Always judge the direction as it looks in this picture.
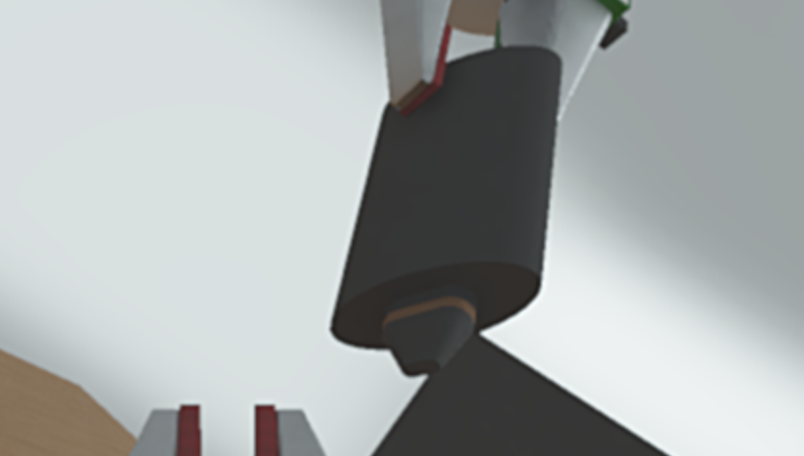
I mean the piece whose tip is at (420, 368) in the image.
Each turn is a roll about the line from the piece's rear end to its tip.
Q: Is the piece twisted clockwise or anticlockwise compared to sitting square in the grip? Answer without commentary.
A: Clockwise

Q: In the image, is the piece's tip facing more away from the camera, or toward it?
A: Toward
